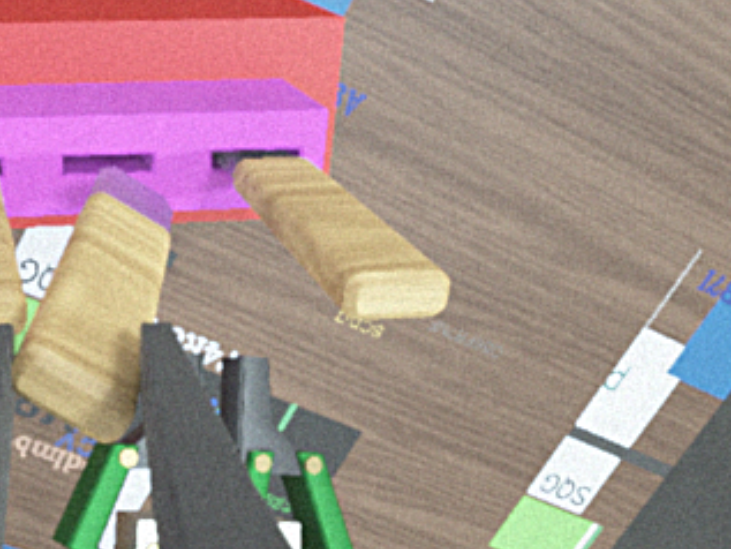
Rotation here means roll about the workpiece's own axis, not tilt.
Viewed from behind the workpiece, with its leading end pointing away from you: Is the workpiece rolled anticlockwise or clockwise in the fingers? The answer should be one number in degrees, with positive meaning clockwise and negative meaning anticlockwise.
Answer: 31
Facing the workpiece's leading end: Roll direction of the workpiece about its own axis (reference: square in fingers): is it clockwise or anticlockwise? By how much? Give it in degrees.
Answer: anticlockwise, 31°
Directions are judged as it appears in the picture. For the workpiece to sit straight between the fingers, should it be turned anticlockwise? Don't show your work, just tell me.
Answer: yes
